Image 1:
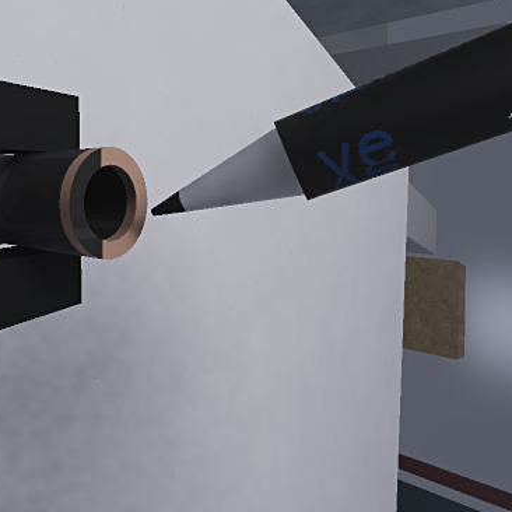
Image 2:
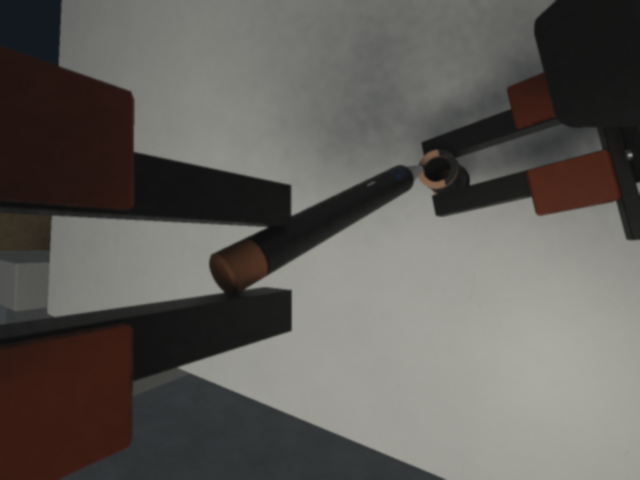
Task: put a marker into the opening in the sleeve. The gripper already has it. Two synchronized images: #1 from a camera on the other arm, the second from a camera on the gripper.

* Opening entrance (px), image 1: (111, 202)
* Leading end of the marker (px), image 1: (152, 212)
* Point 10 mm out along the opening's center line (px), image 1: (152, 204)
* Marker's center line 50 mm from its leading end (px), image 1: (453, 99)
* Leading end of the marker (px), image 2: (424, 166)
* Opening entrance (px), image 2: (436, 168)
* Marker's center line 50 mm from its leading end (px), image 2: (374, 193)
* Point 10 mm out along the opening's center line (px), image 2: (432, 165)
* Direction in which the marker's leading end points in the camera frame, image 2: [0.68, -0.39, 0.63]
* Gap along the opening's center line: 6.0 mm
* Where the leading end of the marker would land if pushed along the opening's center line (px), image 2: (427, 168)
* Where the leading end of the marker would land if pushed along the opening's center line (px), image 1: (128, 211)
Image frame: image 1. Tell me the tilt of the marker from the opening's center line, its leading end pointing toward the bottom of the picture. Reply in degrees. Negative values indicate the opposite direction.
22
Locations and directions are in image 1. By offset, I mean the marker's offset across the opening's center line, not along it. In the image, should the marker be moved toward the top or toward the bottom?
Top
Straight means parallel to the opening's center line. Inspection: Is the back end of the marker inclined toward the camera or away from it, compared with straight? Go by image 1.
The back end is inclined 18° away from the camera.
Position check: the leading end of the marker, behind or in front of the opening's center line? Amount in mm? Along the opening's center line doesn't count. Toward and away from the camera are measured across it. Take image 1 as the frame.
Behind, 4.9 mm
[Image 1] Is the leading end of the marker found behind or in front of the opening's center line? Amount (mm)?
Behind, 4.9 mm
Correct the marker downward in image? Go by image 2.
Yes
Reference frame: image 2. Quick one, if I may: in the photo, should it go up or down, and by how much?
Down, 1.0 mm
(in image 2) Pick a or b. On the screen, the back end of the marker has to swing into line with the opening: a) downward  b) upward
b
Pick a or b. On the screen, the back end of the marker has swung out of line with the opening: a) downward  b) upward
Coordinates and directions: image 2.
a
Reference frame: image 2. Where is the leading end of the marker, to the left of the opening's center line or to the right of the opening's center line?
Left
